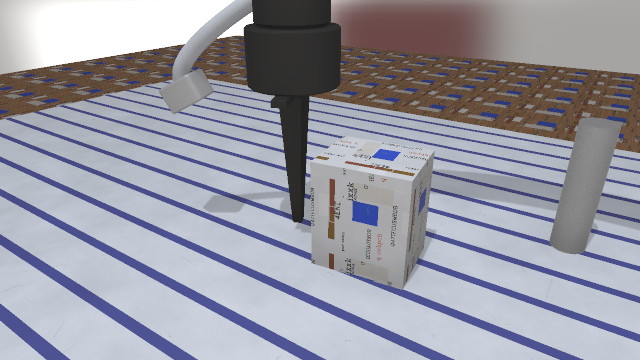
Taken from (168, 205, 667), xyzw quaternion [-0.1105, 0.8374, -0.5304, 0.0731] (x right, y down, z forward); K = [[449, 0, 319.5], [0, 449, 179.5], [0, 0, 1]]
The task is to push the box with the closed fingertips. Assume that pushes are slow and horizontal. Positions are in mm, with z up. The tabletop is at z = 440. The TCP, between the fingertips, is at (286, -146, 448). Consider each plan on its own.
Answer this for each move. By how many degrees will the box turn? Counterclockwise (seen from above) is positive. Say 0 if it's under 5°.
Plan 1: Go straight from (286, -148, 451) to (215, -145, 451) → -21
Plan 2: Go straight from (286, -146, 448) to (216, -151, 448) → -27
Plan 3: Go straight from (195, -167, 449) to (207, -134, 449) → 0
